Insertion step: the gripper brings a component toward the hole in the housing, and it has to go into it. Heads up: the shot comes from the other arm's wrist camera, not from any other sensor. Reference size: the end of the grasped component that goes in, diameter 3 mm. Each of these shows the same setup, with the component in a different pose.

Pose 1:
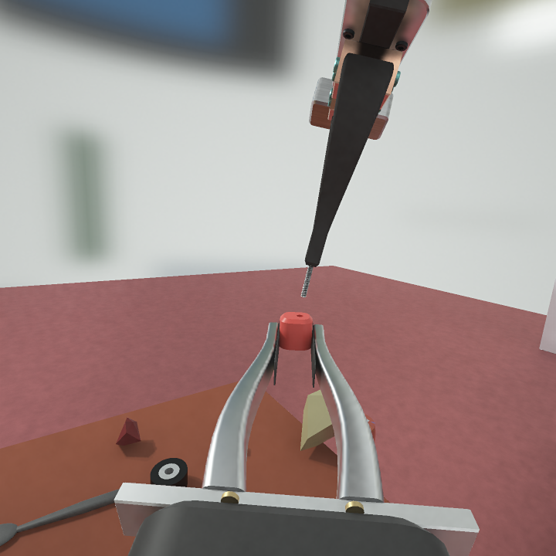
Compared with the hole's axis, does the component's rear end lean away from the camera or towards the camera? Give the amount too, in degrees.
Towards, 15°
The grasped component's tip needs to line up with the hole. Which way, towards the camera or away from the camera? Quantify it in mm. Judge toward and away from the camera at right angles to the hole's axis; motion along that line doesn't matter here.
Towards, 2.1 mm
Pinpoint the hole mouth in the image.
(300, 315)
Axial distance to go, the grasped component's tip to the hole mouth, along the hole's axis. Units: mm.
10.9 mm

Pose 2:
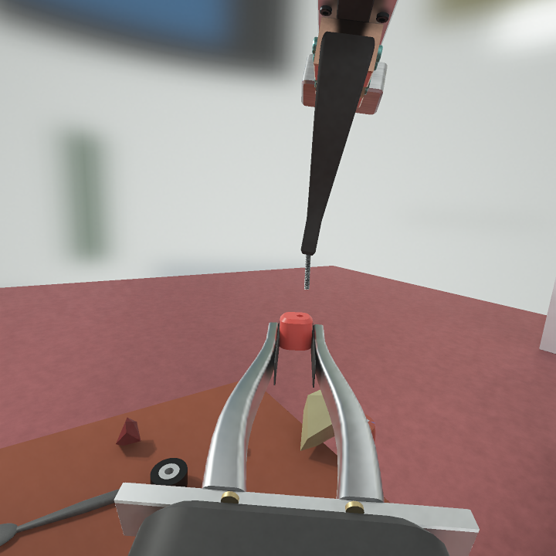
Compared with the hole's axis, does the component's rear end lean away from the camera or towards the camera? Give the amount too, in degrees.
Towards, 2°
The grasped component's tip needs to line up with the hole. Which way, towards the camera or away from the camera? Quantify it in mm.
Away, 2.1 mm
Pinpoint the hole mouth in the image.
(300, 315)
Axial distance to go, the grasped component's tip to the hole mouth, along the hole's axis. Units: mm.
16.1 mm
